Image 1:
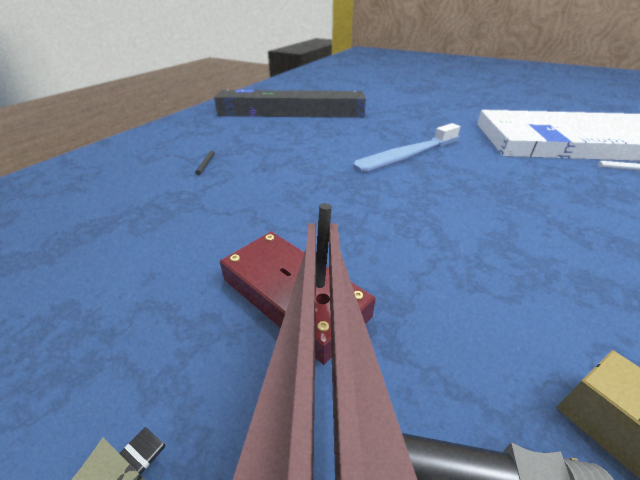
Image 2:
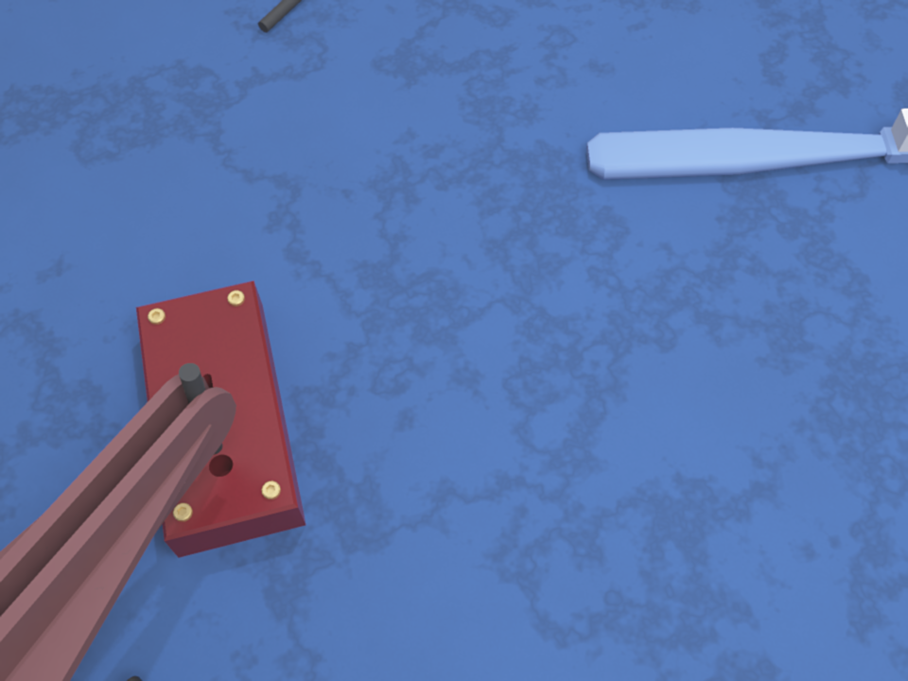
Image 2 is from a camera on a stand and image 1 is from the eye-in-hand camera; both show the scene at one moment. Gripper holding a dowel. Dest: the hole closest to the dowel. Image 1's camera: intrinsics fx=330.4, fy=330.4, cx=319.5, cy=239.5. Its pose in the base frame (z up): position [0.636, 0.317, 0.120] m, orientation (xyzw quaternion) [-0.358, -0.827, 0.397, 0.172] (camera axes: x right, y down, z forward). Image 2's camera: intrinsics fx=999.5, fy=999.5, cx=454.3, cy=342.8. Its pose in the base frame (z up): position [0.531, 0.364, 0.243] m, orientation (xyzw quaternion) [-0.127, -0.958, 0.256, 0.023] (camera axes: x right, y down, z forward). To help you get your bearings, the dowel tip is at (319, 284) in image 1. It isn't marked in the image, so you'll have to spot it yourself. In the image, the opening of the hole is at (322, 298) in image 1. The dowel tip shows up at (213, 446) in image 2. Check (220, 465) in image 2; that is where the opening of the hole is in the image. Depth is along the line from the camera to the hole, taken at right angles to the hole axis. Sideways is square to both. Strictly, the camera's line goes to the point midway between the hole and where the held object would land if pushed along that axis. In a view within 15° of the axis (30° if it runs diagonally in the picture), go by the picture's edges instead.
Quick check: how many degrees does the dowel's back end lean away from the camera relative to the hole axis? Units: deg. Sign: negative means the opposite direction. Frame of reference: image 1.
4
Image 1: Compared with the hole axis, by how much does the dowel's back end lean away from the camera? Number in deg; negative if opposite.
4
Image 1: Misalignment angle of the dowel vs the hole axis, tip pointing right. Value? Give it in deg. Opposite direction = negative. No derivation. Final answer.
-3
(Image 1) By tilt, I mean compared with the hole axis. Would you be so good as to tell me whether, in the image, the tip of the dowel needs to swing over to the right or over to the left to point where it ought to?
It needs to swing 3° over to the right.
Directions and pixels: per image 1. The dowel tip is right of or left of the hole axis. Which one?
left
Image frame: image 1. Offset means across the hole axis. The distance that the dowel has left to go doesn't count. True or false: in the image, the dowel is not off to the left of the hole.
False
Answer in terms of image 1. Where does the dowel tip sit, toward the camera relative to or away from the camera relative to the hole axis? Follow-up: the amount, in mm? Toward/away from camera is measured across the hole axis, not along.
away, 1.4 mm
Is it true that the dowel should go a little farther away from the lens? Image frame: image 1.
No
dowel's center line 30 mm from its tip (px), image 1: (324, 222)
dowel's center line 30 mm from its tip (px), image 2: (194, 386)
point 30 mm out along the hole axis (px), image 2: (190, 412)
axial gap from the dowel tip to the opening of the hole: 7.3 mm
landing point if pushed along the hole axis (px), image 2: (220, 458)
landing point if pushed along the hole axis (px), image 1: (319, 296)
